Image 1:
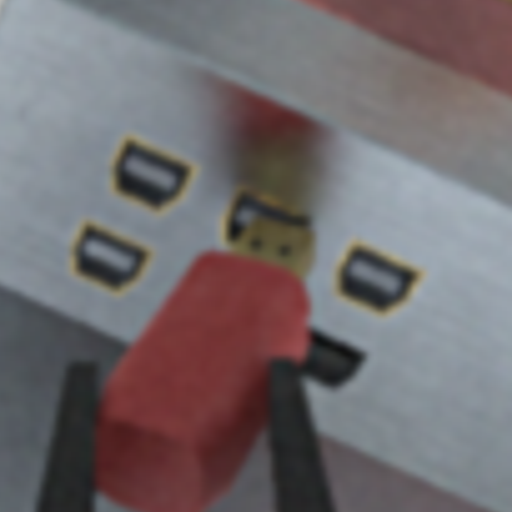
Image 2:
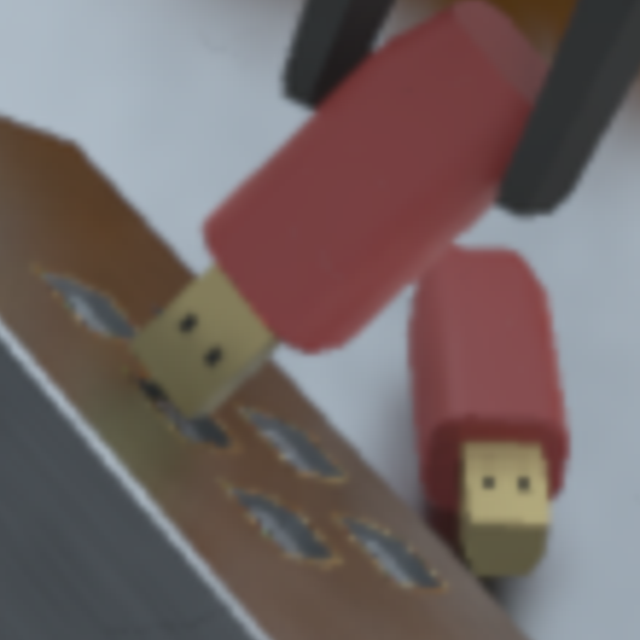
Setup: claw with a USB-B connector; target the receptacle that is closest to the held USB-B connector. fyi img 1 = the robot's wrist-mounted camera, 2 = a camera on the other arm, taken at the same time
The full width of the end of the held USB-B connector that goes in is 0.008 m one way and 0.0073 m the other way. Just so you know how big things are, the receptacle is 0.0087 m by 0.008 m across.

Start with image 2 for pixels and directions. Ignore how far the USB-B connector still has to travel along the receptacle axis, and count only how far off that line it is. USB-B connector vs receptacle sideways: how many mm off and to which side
2 mm, left
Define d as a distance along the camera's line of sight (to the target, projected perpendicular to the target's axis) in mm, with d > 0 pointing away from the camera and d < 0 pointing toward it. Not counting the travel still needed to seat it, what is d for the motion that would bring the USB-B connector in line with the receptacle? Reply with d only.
-2
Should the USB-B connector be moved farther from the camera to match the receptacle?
No
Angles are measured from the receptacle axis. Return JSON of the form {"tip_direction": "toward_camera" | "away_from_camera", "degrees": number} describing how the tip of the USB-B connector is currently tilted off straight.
{"tip_direction": "away_from_camera", "degrees": 9}
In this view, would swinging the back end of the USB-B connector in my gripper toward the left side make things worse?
No
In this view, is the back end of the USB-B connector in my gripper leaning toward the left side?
No
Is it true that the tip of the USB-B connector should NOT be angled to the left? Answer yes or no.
yes
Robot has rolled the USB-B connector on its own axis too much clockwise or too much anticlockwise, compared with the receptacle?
anticlockwise
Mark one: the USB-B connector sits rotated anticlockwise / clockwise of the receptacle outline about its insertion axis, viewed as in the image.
anticlockwise
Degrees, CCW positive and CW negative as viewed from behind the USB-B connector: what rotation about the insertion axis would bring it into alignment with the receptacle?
-22°
